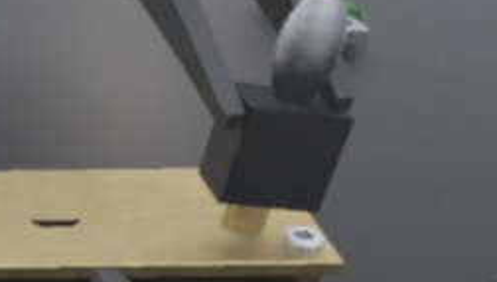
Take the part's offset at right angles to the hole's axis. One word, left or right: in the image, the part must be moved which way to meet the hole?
left
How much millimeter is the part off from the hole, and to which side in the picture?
33.4 mm to the right
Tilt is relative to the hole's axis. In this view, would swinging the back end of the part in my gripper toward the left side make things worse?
No
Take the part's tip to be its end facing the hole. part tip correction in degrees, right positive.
9
